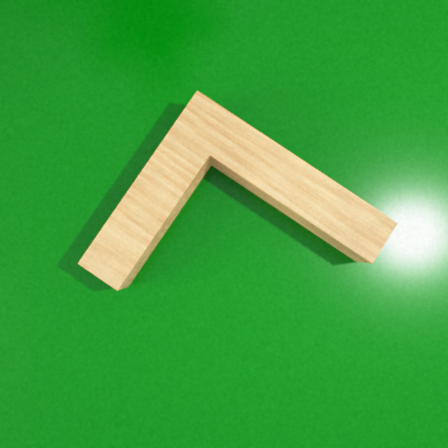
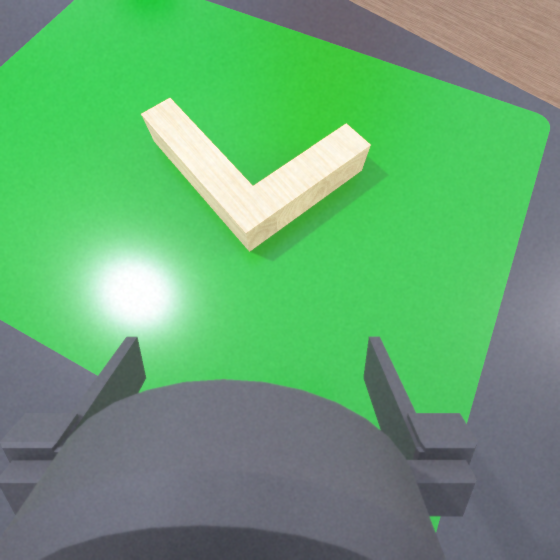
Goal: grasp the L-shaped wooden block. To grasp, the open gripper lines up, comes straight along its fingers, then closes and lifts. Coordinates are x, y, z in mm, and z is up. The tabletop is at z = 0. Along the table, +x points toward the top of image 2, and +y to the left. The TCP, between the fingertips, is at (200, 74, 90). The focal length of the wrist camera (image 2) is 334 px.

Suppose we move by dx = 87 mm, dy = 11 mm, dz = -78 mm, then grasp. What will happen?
It slips out as the fingers close.
